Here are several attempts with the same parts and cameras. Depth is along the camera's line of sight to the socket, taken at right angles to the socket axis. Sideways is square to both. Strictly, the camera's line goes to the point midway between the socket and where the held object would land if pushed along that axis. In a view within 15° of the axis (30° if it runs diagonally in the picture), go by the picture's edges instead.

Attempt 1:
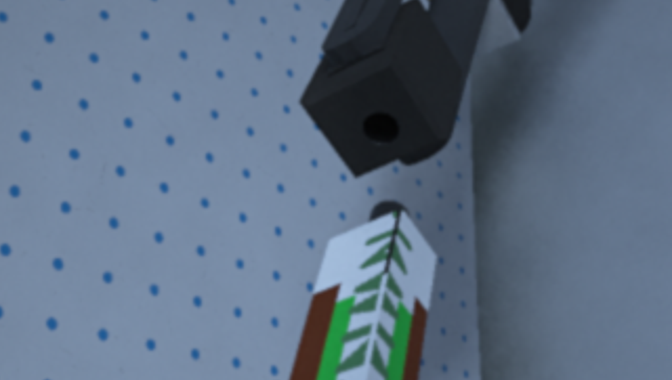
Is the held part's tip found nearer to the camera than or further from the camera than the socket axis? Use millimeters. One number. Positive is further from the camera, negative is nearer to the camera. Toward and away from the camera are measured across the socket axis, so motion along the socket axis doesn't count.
3.2
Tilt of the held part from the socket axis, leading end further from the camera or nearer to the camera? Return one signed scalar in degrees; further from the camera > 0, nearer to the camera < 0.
1
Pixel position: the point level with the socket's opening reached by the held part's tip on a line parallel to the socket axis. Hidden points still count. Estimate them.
[408, 147]
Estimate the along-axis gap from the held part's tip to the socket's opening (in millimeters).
26.7 mm

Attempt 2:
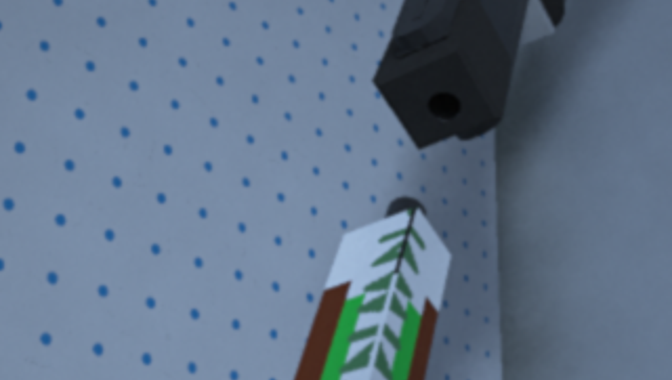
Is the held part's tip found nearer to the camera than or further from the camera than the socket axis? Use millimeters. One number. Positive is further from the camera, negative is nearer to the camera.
-5.8
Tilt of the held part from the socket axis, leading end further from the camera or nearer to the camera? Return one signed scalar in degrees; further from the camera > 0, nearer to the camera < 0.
-1
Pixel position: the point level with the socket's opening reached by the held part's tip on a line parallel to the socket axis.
[441, 87]
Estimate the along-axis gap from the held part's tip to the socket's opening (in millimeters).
54.7 mm

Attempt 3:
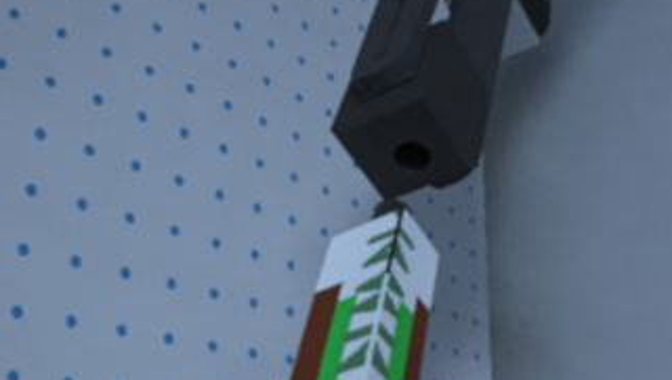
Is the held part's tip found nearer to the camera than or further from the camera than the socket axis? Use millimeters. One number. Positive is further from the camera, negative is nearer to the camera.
-3.3
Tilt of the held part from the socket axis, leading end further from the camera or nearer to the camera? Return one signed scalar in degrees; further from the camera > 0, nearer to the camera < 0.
3
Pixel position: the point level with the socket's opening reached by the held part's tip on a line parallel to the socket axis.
[410, 145]
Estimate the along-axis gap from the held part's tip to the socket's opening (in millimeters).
25.4 mm

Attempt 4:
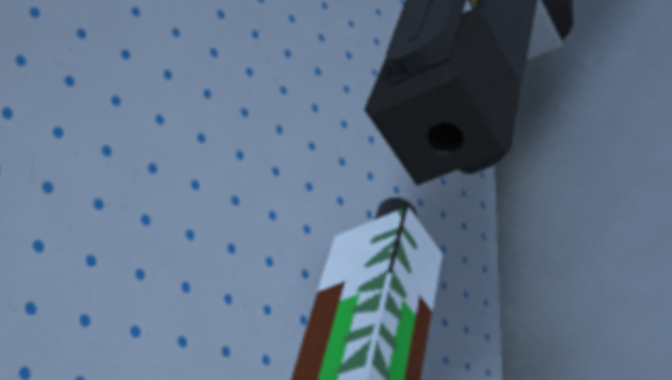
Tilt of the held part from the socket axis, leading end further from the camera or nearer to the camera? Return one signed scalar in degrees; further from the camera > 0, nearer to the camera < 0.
0
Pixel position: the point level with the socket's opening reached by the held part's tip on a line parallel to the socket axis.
[417, 138]
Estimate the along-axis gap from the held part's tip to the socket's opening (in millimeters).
29.2 mm

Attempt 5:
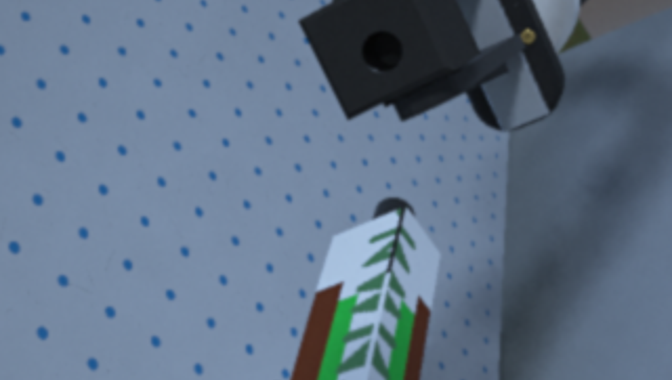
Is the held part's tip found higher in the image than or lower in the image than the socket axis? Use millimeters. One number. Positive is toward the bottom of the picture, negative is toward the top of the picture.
33.9
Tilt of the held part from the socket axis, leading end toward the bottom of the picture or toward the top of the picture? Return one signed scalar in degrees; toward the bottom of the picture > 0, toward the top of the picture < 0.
-21
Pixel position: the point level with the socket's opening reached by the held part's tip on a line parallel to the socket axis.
[405, 200]
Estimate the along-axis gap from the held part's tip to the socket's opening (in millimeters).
9.1 mm

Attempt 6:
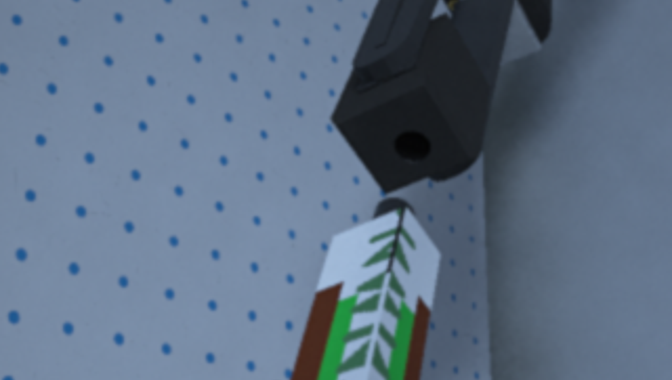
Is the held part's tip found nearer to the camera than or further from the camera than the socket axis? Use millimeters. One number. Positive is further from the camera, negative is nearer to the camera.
0.0
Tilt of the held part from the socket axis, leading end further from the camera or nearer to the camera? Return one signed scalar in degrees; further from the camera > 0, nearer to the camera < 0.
0
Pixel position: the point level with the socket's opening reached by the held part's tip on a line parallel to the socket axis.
[412, 146]
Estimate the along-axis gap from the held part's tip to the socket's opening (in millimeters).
25.5 mm
